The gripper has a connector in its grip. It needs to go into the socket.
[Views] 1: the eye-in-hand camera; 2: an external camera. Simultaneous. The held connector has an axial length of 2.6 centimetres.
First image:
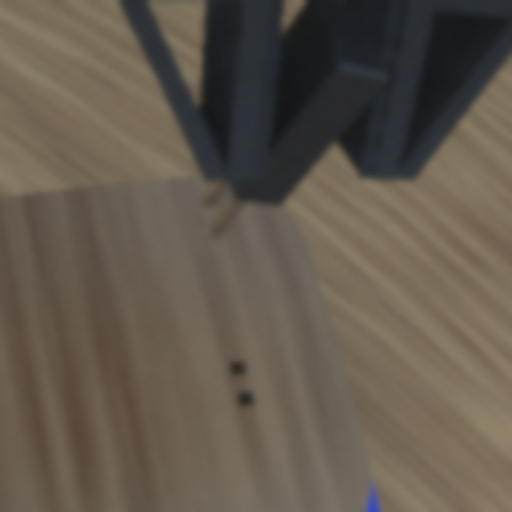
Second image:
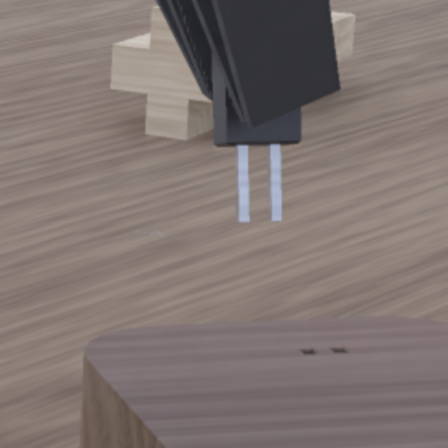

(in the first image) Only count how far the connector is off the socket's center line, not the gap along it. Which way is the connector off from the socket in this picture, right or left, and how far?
Left, 8 mm

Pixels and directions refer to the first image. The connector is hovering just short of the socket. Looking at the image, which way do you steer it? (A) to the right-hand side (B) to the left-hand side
A

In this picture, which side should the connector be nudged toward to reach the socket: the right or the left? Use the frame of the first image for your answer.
It should be nudged toward the right.

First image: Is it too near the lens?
No

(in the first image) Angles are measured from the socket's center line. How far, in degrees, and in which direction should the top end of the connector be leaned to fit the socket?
14° to the left

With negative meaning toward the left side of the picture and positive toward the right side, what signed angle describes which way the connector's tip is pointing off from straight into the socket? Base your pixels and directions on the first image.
-14°

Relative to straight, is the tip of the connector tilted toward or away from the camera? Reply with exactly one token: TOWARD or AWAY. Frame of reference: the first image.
TOWARD
